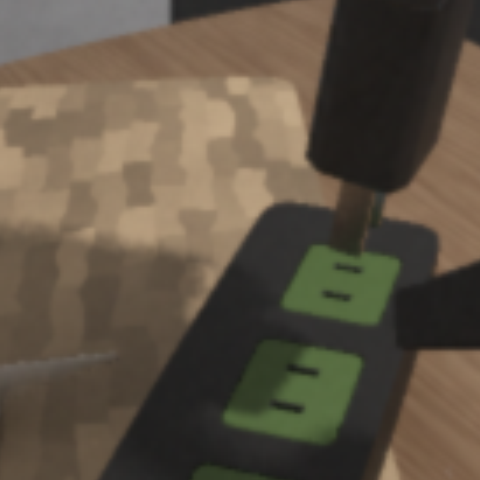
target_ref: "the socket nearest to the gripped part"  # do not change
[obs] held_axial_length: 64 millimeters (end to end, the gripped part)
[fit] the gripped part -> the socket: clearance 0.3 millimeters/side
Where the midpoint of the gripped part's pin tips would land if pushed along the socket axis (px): [344, 397]
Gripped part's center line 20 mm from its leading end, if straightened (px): [361, 145]
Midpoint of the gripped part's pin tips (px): [354, 237]

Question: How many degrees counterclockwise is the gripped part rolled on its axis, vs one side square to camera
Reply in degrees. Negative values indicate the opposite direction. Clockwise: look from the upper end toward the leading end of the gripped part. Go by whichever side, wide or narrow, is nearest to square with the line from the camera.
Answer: -11.8

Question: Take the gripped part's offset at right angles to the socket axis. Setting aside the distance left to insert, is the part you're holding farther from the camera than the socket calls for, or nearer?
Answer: Nearer
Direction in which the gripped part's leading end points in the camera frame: [-0.24, 0.79, 0.57]
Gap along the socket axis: 40.7 mm
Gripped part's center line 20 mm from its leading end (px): [374, 145]

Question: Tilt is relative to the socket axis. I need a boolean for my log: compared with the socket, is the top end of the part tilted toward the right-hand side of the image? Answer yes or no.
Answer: yes

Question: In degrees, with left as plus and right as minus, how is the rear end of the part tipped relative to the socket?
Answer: -7.1°
